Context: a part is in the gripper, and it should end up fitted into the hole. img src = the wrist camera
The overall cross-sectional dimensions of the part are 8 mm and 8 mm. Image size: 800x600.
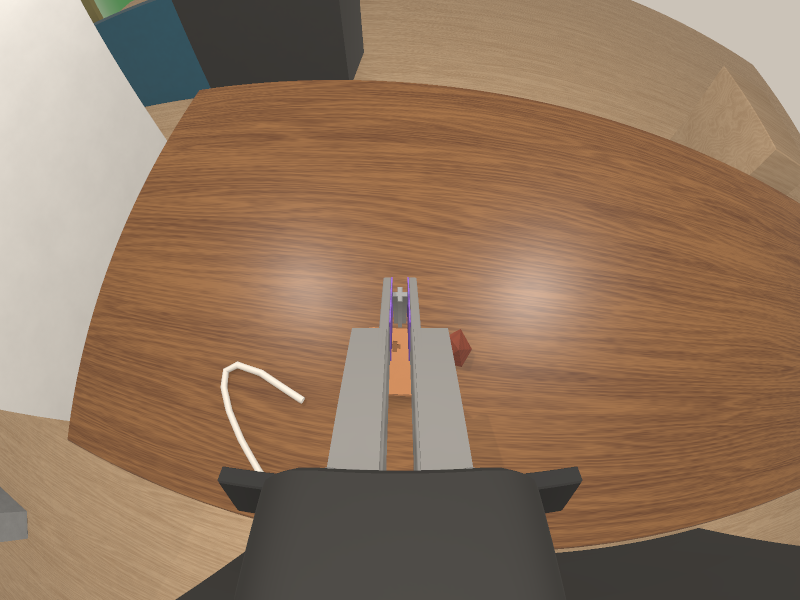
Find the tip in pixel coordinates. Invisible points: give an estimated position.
(400, 321)

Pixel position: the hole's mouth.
(394, 346)

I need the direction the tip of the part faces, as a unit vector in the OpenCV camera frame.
[0.00, 0.31, 0.95]

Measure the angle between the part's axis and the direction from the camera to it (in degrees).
14°

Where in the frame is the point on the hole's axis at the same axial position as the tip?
(393, 328)

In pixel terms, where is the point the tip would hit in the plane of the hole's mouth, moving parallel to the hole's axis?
(400, 340)

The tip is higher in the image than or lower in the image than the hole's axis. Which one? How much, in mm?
Higher, 5 mm

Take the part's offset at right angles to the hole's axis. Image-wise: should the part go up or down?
Down

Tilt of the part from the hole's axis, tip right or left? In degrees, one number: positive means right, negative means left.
0

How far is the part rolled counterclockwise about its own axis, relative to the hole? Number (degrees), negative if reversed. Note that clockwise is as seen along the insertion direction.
3
